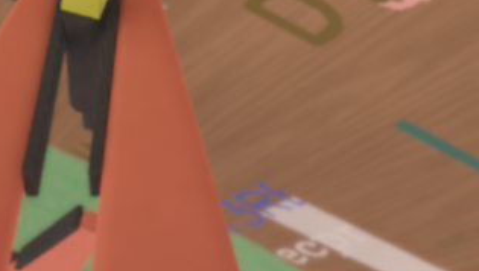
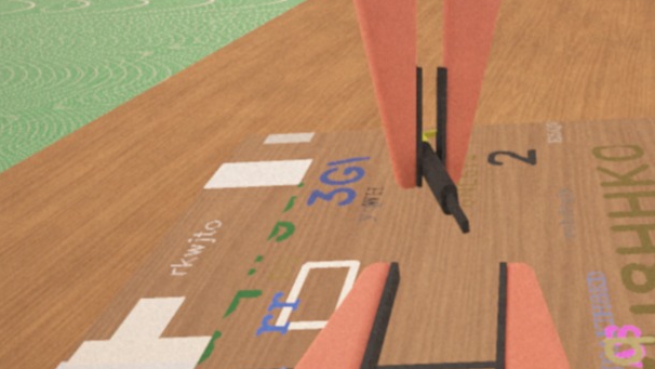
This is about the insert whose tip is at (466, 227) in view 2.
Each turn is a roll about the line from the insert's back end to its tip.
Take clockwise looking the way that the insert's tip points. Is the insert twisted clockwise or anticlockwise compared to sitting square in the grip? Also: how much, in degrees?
clockwise, 14 degrees
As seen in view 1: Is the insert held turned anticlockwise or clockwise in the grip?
clockwise
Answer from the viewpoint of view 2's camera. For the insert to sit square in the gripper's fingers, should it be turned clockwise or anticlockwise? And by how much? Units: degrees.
clockwise, 14 degrees
